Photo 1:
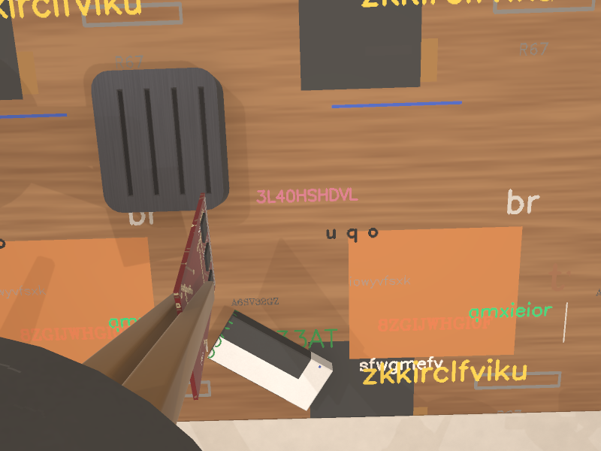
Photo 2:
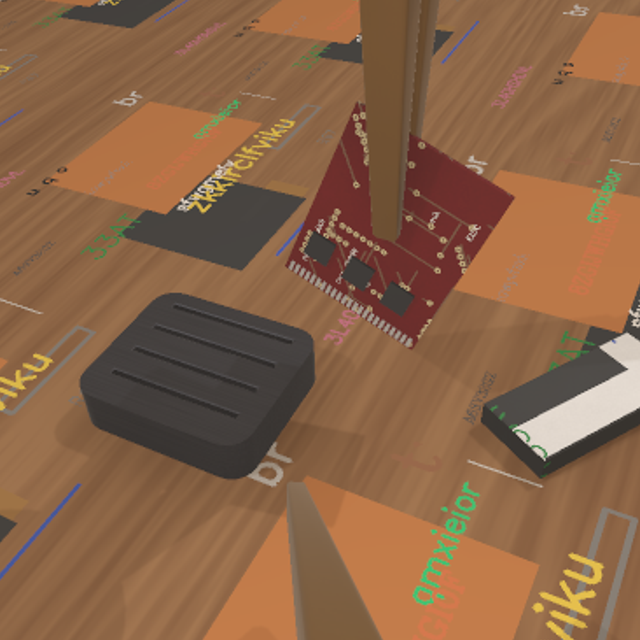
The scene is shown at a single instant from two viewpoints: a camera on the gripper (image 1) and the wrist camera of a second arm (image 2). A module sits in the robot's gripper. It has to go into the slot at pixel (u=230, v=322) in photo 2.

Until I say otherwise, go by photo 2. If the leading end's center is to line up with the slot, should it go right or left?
left
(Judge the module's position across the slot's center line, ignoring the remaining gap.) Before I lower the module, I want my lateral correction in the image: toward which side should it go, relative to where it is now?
The left.
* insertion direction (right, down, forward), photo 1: [0.00, -0.18, 0.98]
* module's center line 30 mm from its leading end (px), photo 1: (199, 285)
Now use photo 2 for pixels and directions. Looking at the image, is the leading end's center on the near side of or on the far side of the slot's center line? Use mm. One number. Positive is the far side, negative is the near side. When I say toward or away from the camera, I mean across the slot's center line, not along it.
-19
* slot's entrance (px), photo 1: (204, 141)
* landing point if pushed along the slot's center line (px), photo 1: (217, 232)
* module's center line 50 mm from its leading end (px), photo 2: (415, 184)
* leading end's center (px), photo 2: (348, 306)
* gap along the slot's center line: 20 mm
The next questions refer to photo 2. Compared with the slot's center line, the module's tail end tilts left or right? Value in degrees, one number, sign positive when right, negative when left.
+20.6
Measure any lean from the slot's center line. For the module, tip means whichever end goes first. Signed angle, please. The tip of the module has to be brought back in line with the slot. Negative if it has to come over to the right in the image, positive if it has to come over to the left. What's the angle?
-20.6°
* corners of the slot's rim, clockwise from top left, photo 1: (198, 87), (202, 87), (210, 192), (206, 193)
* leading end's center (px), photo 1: (208, 241)
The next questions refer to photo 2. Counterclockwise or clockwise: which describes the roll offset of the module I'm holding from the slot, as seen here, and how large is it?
Clockwise, 2.0°.
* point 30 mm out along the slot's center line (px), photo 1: (187, 139)
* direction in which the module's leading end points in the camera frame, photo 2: [-0.28, 0.61, 0.74]
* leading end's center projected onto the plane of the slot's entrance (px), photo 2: (348, 352)
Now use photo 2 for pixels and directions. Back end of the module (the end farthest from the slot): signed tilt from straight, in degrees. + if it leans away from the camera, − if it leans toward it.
-7.5°
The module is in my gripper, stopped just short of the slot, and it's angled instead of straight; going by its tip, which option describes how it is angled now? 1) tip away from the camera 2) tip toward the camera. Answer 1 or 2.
1
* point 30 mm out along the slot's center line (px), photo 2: (221, 253)
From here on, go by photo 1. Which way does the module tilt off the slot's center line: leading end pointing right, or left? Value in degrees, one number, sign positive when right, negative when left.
-4.7
